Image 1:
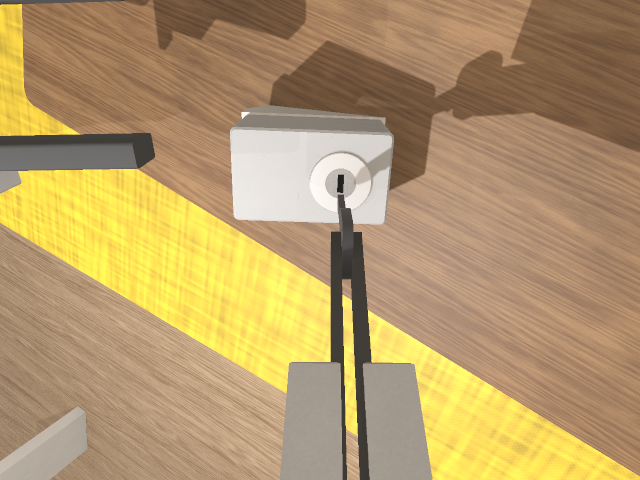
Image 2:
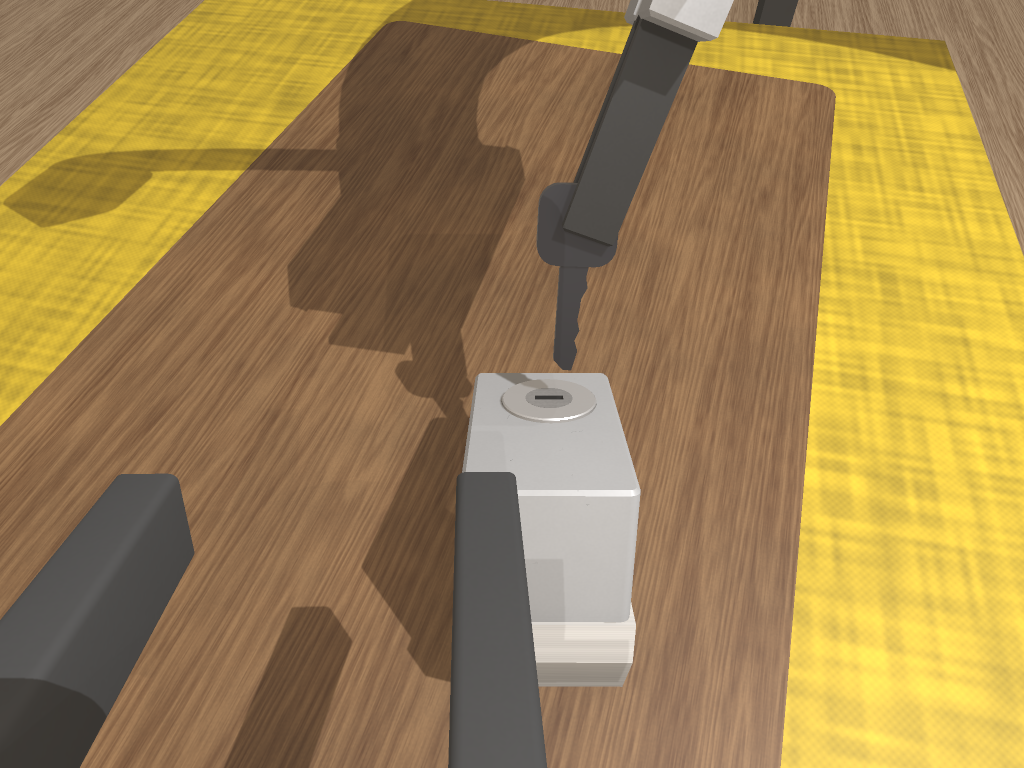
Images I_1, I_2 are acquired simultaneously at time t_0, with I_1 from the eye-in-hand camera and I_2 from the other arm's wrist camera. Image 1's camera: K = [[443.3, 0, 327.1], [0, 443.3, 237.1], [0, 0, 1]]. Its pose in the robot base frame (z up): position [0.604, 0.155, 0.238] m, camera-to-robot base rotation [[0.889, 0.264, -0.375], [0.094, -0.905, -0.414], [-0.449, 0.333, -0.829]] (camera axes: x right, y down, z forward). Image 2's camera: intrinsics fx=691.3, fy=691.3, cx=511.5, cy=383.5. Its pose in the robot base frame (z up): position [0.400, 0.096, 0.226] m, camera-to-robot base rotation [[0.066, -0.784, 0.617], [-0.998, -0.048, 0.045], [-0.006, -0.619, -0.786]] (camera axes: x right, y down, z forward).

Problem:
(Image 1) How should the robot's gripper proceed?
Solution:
Tilt the grasped part's back end 2.5 deg nearer to the camera, pivoting on its tip. Shift the grasped part 1 mm to the right and 5 mm nearer to the camera. Then slide it straight in.

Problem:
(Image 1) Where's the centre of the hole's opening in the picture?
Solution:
[340, 183]

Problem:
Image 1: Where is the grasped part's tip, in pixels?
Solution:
[340, 200]

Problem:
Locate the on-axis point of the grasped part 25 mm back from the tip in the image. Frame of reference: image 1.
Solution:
[343, 223]

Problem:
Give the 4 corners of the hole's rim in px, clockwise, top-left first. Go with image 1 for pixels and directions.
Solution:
[337, 174], [344, 174], [343, 192], [336, 192]

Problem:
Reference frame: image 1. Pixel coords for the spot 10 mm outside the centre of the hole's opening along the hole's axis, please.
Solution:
[341, 190]

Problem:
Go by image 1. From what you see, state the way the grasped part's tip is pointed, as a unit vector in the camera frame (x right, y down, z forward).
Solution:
[-0.02, -0.43, 0.90]

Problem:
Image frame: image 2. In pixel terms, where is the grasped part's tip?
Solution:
[566, 368]

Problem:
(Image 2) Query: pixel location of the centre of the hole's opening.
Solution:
[549, 397]

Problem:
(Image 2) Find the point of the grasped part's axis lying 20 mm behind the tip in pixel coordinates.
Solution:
[571, 303]

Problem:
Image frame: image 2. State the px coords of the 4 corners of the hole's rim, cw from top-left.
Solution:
[534, 395], [562, 395], [563, 399], [534, 399]

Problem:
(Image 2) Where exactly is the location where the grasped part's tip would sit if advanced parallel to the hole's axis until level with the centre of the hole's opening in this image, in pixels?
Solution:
[565, 398]

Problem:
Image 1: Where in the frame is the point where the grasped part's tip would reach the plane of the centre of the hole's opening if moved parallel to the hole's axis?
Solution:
[339, 194]
